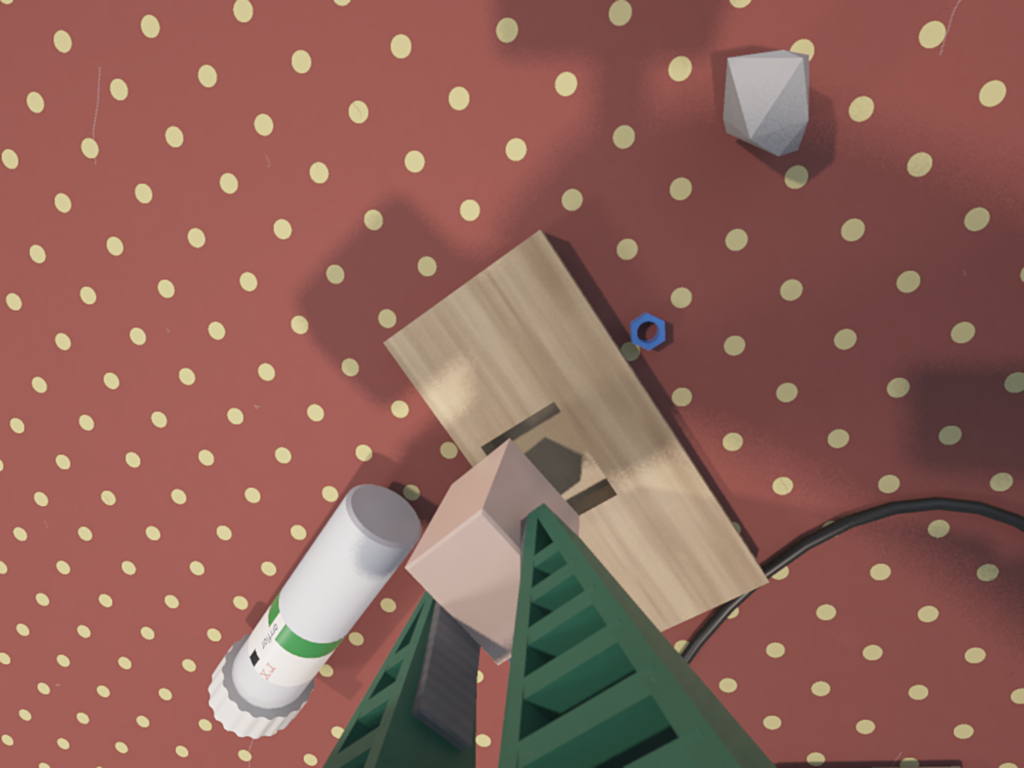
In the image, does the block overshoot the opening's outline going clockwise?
No.
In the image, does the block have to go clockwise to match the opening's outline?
Yes.
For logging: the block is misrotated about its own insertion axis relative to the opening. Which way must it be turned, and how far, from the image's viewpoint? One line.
clockwise 6.9 degrees
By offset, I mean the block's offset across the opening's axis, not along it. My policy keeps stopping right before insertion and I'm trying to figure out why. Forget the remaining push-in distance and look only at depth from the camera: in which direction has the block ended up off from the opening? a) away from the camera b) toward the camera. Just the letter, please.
a
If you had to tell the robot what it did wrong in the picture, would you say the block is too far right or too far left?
I'd say it's too far left.
